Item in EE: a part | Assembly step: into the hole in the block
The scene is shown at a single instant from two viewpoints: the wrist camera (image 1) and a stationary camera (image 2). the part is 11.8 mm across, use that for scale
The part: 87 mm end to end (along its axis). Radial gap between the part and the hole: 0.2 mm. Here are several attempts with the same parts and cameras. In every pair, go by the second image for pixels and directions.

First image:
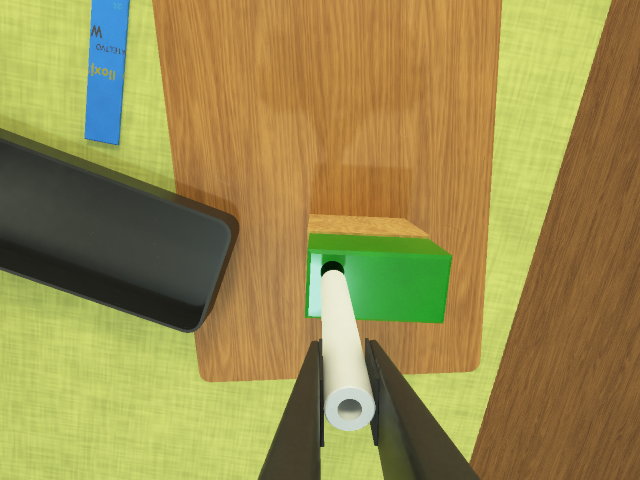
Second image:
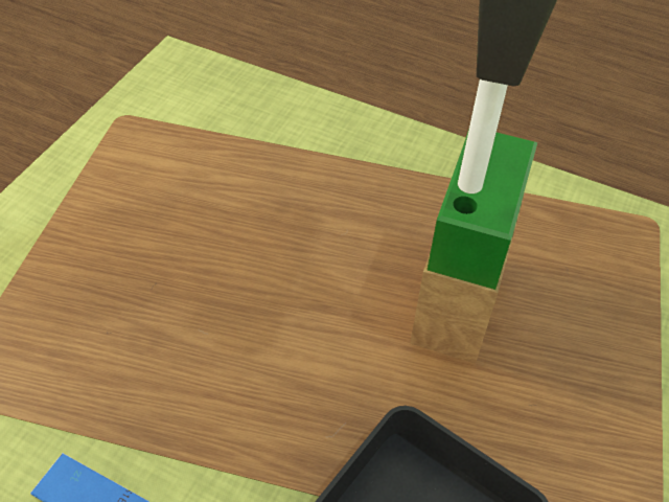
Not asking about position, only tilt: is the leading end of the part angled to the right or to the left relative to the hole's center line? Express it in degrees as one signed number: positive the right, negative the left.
0.0
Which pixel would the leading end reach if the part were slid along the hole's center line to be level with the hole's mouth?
(465, 205)
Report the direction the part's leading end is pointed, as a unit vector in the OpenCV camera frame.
[-0.03, 0.63, 0.77]

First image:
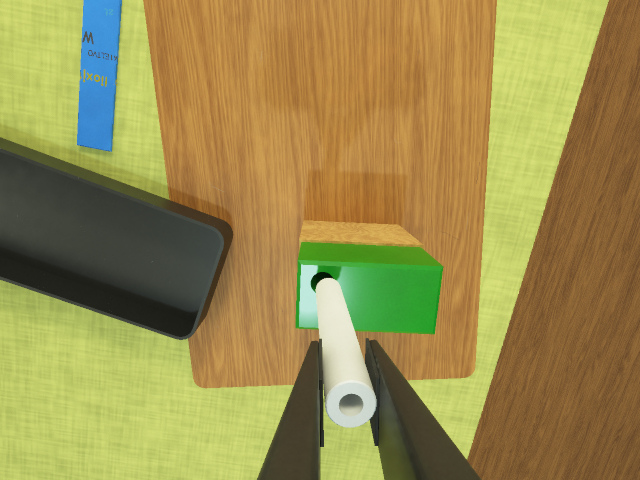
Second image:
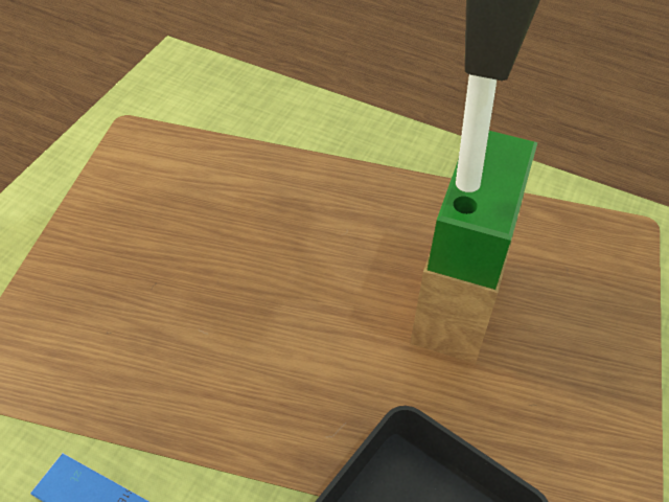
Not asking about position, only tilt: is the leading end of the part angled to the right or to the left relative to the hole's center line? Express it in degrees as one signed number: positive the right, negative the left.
3.4
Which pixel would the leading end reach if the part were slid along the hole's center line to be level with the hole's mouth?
(464, 201)
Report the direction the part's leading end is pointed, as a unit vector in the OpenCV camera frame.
[0.02, 0.67, 0.74]

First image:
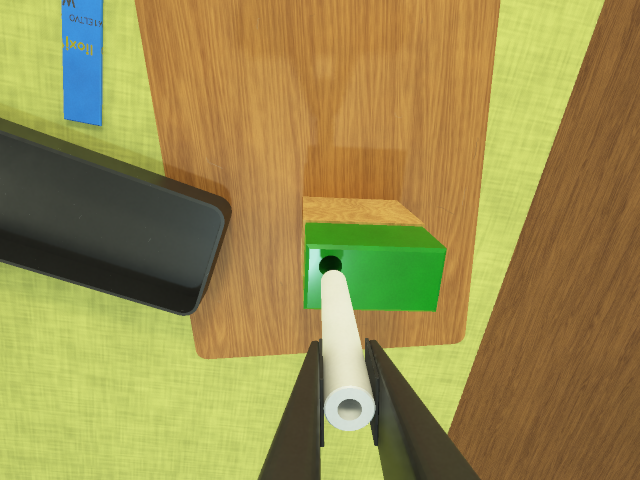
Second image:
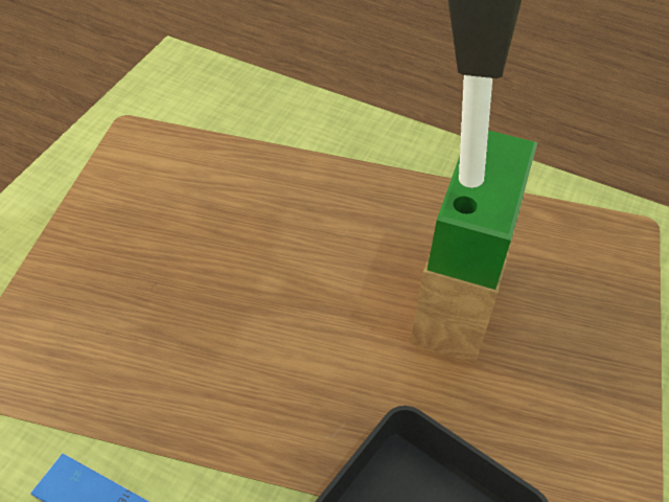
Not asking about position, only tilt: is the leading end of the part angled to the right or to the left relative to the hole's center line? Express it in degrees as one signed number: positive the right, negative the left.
6.2
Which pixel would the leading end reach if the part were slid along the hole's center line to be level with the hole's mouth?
(465, 205)
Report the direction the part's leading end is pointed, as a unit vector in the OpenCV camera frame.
[0.09, 0.62, 0.78]

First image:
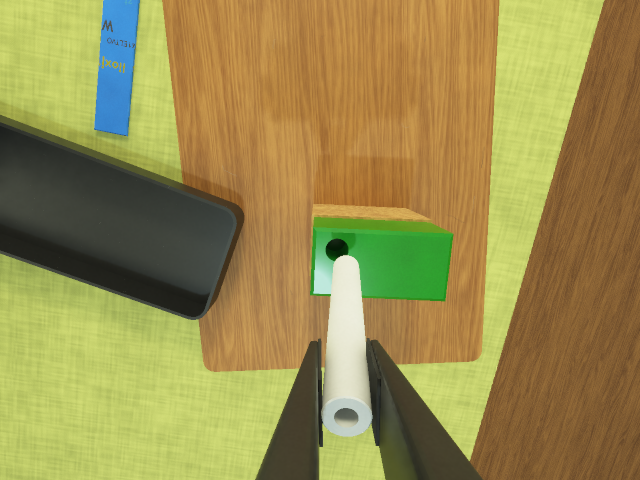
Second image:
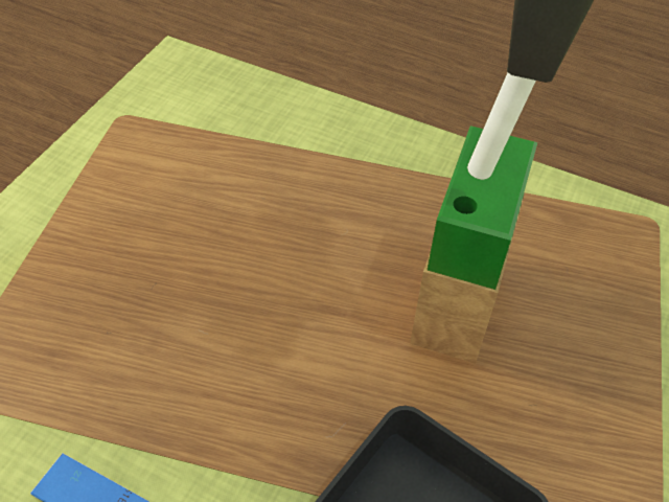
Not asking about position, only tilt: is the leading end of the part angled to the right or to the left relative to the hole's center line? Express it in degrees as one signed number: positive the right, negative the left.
-7.3
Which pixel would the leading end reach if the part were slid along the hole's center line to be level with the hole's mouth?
(472, 202)
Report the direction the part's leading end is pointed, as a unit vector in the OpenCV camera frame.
[-0.13, 0.54, 0.83]

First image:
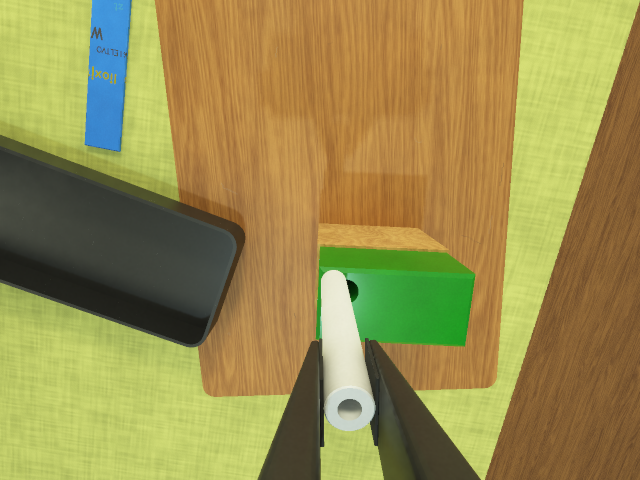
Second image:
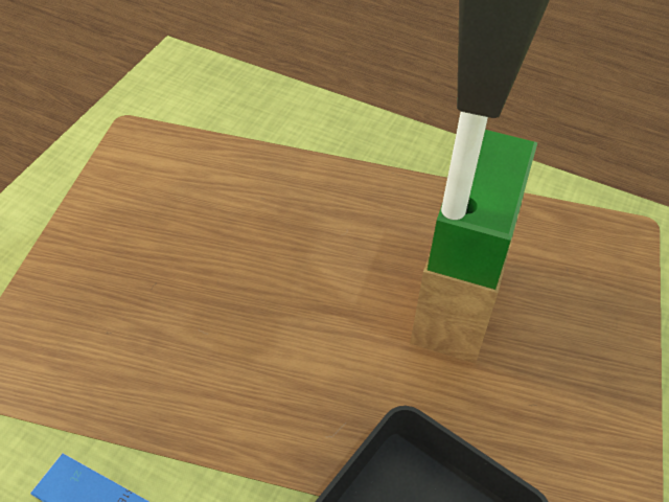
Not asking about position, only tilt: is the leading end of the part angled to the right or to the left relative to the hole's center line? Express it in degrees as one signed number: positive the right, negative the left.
-0.1
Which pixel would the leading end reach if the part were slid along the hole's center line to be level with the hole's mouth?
(453, 211)
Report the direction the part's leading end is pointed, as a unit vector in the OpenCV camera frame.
[-0.03, 0.64, 0.77]

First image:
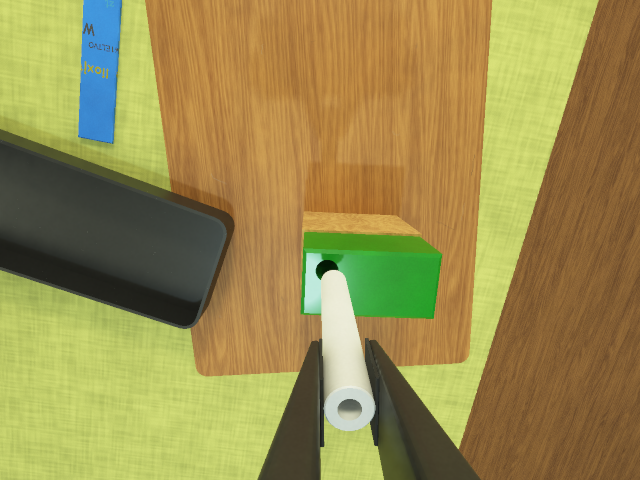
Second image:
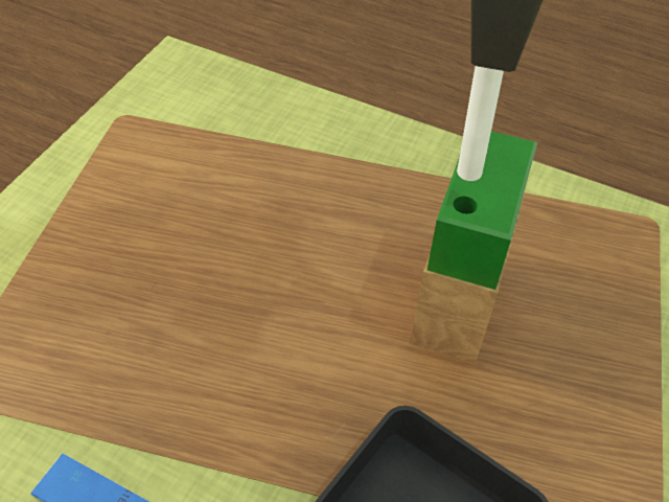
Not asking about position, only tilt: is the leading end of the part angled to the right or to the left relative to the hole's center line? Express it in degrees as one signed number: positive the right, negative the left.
1.3
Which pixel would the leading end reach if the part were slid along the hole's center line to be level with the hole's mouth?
(463, 201)
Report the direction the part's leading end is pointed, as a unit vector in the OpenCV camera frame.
[0.00, 0.62, 0.78]
